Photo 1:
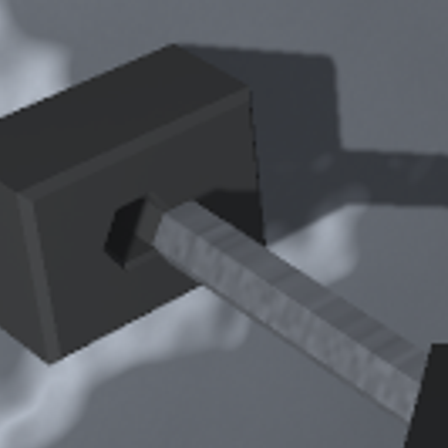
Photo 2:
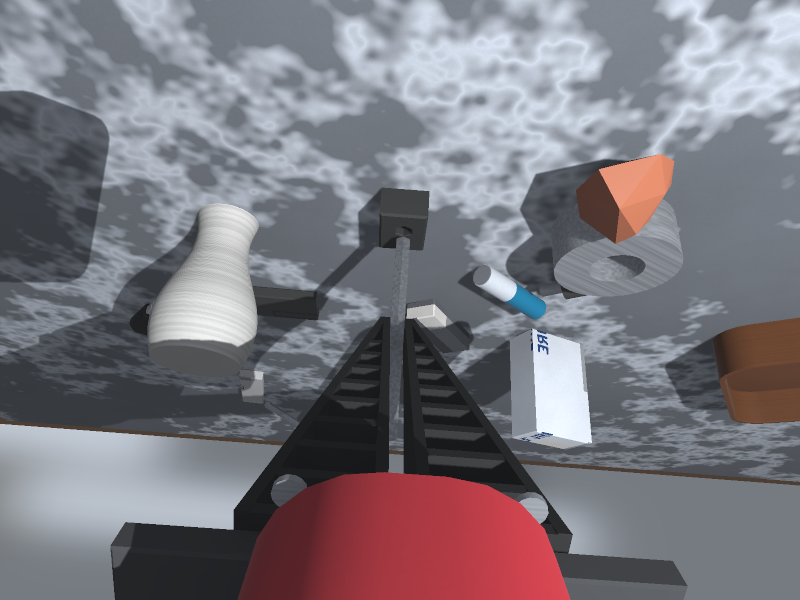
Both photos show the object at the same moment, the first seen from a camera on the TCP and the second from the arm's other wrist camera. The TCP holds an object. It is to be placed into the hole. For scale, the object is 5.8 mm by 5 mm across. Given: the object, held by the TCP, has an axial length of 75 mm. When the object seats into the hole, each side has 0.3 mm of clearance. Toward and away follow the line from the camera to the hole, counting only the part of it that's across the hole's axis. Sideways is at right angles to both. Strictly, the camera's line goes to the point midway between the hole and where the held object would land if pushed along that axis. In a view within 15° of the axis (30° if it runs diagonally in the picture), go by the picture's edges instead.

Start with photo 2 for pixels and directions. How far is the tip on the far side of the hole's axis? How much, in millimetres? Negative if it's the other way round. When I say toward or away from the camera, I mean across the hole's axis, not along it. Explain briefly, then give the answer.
Photo 2: tip at (403, 240), hole at (403, 231)
Photo 1: tip at (178, 229), hole at (139, 231)
Let g be the gap along the axis, d the offset away from photo 2's camera, and s the offset to the right in photo 2
s ≈ 0.1 mm
In photo 2 it looks 3.2 mm out along the axis: 0.84 g + 0.55 d = 3.2
In photo 1 it looks -2.0 mm across the axis (down is positive): -0.8 d - 0.6 s = -2.0
Solving: g = 2.2 mm, d = 2.4 mm
Final answer: +2.4
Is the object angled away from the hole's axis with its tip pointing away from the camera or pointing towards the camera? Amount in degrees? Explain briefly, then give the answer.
Tip at (403, 240)
50 mm back along its center line: (394, 365)
If it were straight, that would be at (394, 365)
The difference has a component of 0.2 px towards the camera
At about 1.02 px/mm, that's 0.2 / 1.02 = 0.2 mm
Its back end leans asin(0.2 / 50) = 0° that way
Final answer: 0°
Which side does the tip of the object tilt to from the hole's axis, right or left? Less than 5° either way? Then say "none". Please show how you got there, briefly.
Tip at (403, 240)
50 mm back along its center line: (394, 365)
If it were straight, that would be at (394, 365)
The difference has a component of 0.5 px left
At about 2.97 px/mm, that's 0.5 / 2.97 = 0.2 mm
Its back end leans asin(0.2 / 50) = 0° that way
Final answer: none
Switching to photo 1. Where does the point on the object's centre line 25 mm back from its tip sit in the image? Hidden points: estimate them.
(372, 360)
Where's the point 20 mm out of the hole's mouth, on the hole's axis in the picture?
(288, 332)
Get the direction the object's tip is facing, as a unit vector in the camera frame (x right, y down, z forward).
[-0.70, -0.39, 0.60]
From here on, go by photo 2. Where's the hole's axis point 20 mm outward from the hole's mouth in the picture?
(400, 278)
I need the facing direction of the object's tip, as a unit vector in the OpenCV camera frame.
[0.07, -0.89, 0.45]
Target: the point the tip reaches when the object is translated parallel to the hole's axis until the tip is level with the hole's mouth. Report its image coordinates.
(403, 235)
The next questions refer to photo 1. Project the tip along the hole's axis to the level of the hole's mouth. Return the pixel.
(162, 219)
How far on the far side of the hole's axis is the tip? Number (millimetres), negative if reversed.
+1.4
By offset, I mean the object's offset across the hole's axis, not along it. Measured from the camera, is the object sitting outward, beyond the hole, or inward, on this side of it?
Outward
